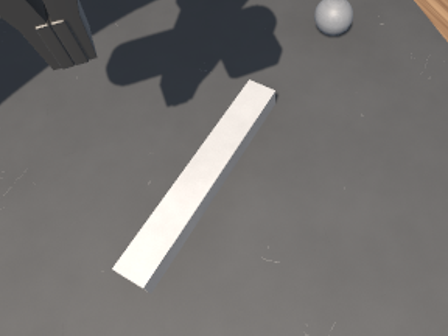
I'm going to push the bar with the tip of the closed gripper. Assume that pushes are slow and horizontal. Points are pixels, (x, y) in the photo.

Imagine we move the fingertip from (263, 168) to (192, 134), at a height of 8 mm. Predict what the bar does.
It slides, and turns counterclockwise by about 35° (seen from above).
